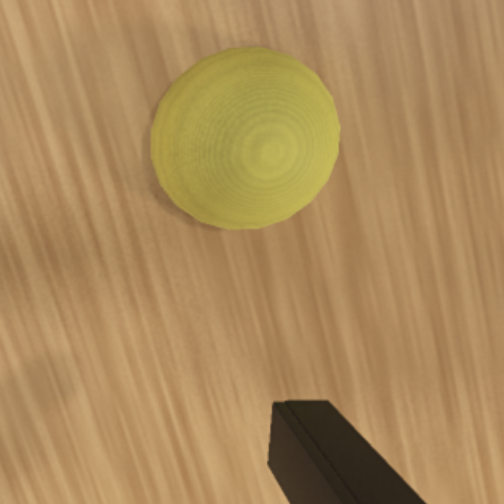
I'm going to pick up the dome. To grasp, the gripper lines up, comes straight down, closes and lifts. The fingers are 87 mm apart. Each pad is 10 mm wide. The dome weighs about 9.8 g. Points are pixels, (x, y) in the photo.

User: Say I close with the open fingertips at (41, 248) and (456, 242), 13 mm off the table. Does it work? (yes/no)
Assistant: no
